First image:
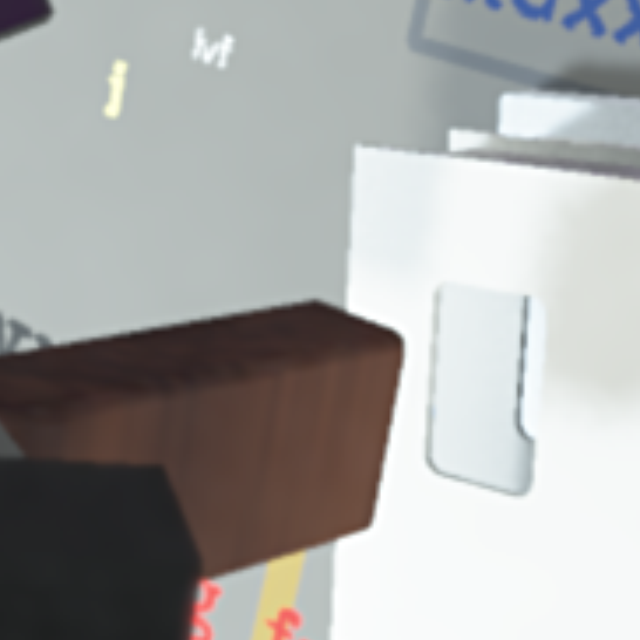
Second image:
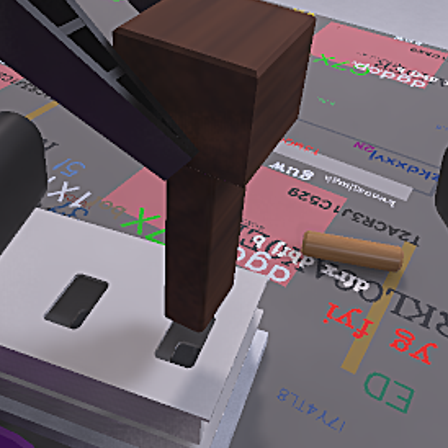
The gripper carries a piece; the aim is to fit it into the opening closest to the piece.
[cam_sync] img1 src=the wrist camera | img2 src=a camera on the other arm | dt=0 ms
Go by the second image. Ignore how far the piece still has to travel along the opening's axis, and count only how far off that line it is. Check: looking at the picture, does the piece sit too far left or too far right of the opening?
Too far right
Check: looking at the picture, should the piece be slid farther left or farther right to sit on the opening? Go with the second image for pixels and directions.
Farther left
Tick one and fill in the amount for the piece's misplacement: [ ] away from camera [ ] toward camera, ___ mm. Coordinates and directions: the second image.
Toward camera, 1.7 mm
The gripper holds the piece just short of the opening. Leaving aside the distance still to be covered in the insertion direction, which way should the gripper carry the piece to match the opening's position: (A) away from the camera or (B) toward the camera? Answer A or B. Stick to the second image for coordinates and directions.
A
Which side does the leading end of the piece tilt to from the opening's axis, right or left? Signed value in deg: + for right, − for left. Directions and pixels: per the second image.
-1
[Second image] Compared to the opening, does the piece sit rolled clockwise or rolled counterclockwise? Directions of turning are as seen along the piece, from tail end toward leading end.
clockwise
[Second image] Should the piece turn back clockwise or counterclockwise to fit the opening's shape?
counterclockwise
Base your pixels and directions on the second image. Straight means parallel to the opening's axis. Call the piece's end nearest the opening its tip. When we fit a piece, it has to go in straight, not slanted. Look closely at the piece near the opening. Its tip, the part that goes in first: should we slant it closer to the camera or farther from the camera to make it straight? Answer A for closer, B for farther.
A
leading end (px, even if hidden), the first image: [342, 414]
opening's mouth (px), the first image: [482, 388]
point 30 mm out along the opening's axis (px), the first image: [333, 438]
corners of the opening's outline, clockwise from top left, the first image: [433, 277], [547, 298], [532, 502], [422, 471]
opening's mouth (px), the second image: [185, 335]
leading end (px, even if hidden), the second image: [199, 300]
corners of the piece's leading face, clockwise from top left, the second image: [199, 270], [232, 284], [200, 333], [165, 316]
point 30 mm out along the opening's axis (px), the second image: [187, 279]
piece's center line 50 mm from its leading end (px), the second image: [207, 191]
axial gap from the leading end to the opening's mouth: 21.8 mm
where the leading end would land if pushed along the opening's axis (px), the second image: [197, 339]
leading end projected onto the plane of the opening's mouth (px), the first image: [447, 380]
